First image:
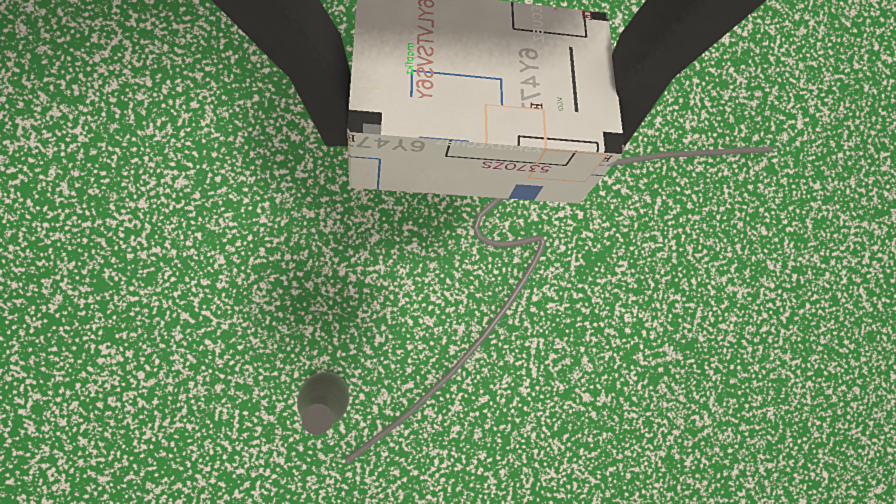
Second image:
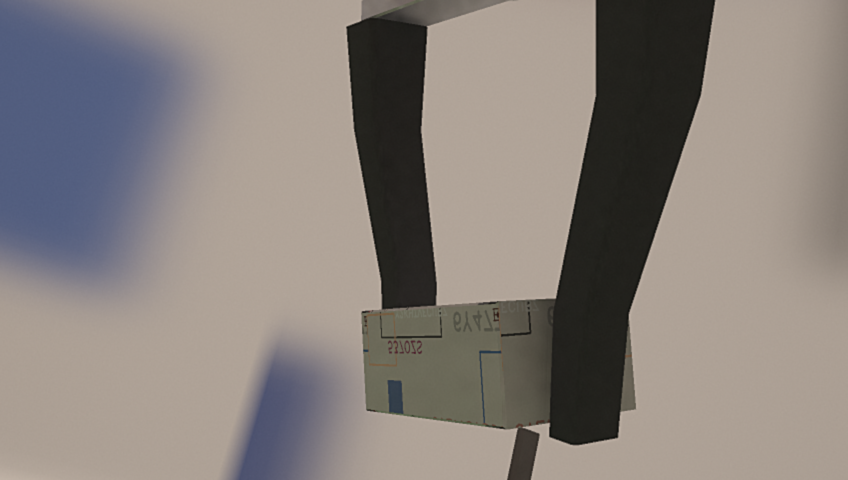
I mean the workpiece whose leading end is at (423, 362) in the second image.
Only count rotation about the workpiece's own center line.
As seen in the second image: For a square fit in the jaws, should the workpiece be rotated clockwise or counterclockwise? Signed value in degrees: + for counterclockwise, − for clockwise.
-8

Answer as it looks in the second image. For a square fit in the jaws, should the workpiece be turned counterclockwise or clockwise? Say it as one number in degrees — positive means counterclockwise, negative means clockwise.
-8

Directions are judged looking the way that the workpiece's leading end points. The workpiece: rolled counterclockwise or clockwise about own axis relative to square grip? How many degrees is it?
Clockwise, 8 degrees
